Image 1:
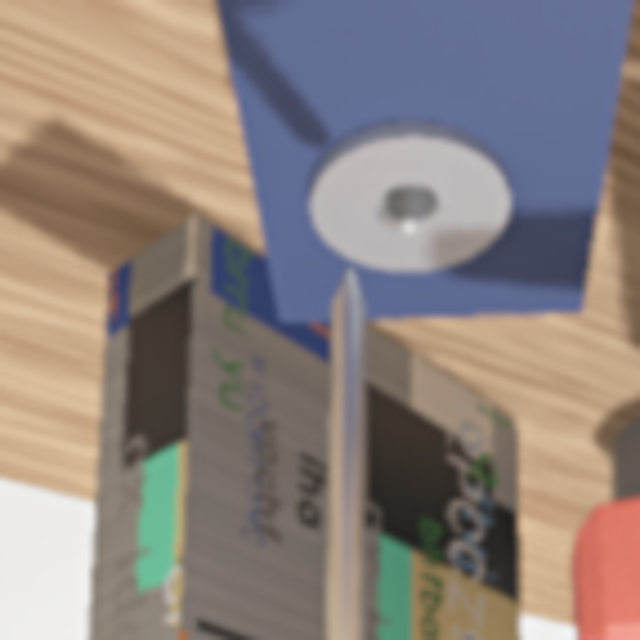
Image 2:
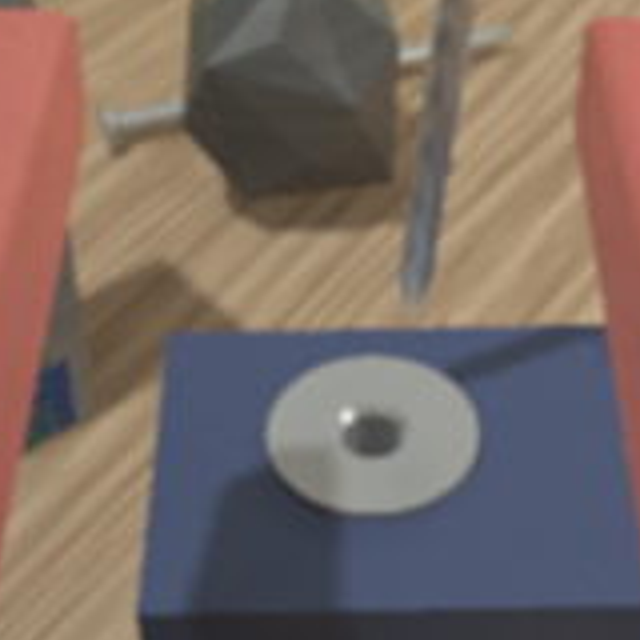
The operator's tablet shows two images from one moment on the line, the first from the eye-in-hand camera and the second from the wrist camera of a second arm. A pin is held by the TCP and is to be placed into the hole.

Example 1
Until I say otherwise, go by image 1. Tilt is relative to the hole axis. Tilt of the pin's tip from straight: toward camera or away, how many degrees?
Away, 6°
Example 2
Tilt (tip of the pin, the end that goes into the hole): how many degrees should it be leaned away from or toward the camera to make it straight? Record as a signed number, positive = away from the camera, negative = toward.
-6°
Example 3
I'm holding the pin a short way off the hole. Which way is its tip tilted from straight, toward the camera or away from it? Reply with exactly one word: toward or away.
away
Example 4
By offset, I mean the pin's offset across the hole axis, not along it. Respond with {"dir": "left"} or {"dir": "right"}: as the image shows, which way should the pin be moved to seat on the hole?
{"dir": "right"}
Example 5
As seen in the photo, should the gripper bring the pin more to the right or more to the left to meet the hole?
It should bring it more to the right.
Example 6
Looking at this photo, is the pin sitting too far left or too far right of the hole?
It's sitting too far left.
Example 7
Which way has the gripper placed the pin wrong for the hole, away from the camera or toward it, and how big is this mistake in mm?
Toward the camera, 3.5 mm.
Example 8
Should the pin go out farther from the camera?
Yes
